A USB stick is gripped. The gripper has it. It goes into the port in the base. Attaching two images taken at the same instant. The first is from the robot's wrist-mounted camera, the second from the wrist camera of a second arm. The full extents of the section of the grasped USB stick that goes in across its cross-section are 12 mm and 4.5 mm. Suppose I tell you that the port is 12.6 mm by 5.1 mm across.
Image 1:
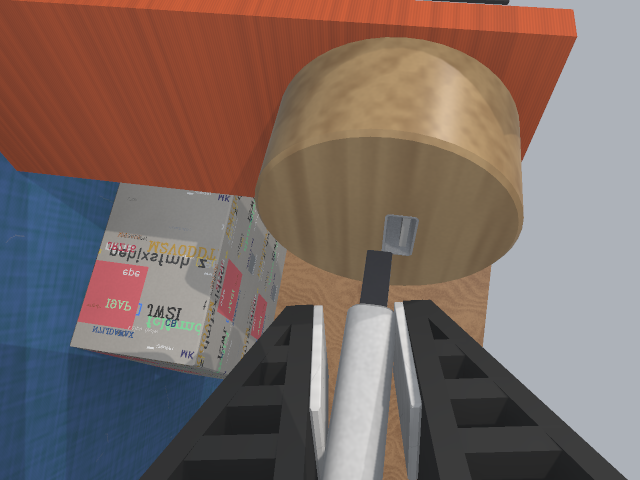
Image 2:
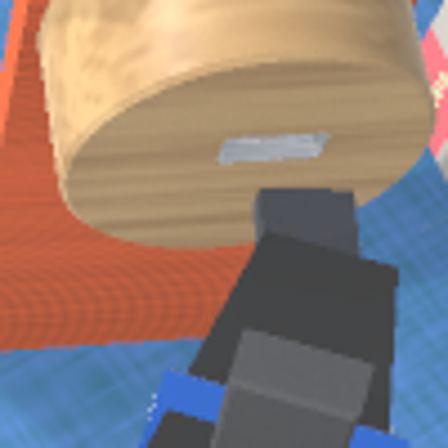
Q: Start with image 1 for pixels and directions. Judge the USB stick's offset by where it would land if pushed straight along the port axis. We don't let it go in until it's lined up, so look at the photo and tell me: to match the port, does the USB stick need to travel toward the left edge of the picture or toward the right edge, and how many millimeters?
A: Toward the right edge, 3.0 mm
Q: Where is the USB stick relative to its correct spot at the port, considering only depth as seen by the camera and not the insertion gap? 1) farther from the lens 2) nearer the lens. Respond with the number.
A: 1
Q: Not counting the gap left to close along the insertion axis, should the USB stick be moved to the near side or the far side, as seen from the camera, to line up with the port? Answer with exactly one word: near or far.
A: near
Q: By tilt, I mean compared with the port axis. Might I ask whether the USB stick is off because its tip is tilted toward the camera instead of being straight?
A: No
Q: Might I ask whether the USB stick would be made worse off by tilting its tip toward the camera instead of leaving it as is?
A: No
